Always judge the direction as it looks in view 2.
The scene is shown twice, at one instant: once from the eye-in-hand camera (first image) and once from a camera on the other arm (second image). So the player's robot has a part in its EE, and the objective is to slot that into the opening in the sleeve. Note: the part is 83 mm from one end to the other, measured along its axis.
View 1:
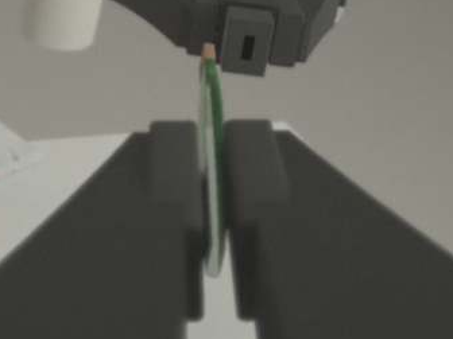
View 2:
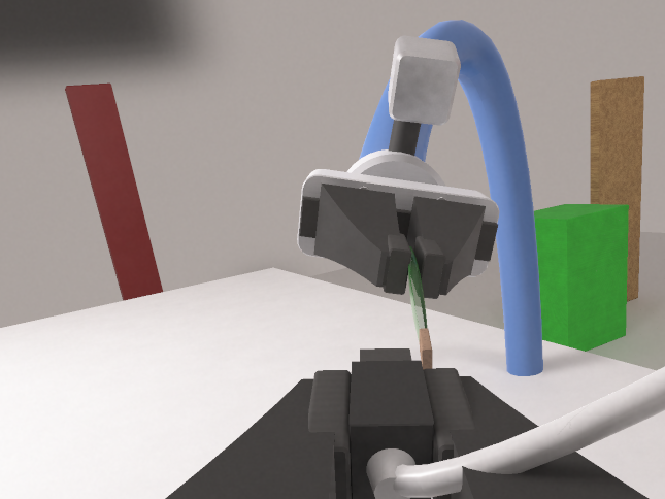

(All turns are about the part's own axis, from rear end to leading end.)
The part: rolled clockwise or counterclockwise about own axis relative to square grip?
counterclockwise
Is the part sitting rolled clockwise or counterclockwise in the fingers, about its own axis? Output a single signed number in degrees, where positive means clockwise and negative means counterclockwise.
-12
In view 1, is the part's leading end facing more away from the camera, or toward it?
away
